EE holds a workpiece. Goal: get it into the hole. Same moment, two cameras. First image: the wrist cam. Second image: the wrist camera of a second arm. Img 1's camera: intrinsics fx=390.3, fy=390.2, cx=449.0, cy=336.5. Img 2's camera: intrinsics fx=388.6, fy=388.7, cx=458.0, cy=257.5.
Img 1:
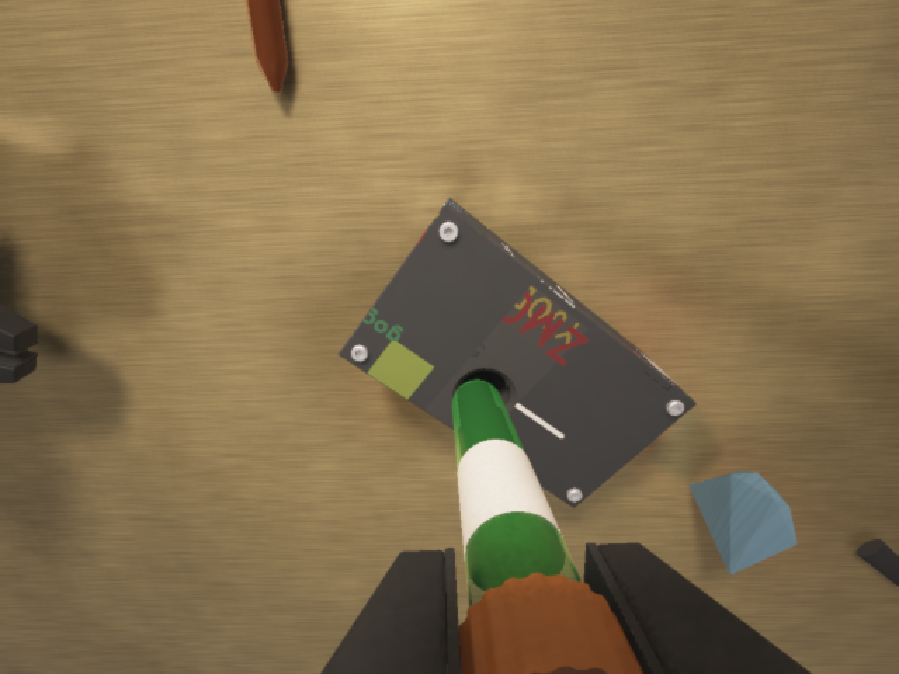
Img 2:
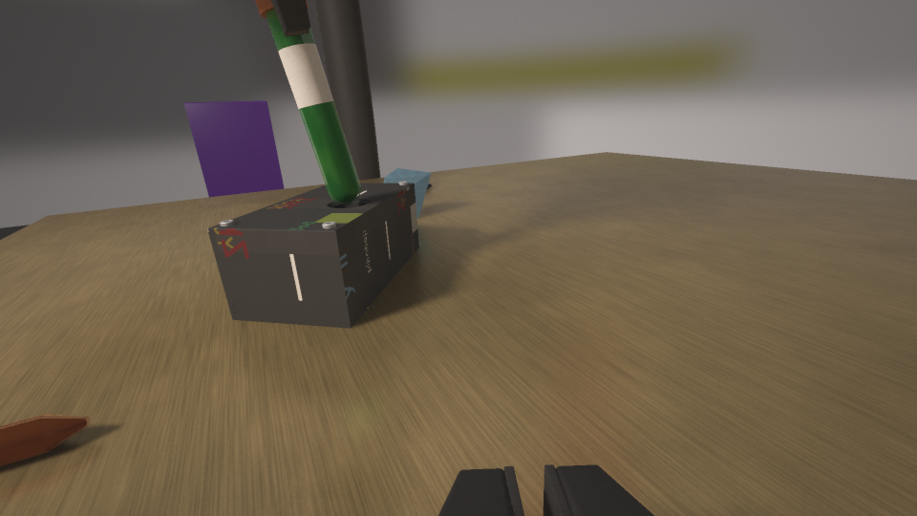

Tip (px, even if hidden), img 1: (474, 396)
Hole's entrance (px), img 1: (484, 397)
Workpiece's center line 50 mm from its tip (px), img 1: (495, 479)
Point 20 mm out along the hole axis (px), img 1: (488, 432)
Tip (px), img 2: (349, 203)
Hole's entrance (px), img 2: (349, 203)
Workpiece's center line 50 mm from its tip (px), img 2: (314, 100)
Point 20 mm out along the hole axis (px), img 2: (343, 163)
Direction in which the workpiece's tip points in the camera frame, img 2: [0.22, 0.90, 0.37]
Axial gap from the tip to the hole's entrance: 0.4 mm
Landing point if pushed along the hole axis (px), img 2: (349, 204)
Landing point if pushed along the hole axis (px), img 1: (474, 395)
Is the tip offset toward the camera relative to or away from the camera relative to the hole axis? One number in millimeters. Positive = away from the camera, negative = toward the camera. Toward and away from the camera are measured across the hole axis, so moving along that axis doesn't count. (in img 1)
-0.7
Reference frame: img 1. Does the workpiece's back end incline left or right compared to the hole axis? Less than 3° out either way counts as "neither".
Right
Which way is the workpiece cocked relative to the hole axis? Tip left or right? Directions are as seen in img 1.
Left
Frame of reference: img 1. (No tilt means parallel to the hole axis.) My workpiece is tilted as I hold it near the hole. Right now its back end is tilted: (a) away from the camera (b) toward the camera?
b
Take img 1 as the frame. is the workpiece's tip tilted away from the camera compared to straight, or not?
yes
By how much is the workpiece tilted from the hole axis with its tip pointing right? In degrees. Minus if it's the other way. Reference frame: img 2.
10
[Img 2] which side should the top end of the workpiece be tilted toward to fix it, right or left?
right
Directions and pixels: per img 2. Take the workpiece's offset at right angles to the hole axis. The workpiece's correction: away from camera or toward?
Away from the camera.
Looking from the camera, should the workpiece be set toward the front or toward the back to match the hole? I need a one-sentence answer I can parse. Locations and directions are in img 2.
It should be set toward the back.
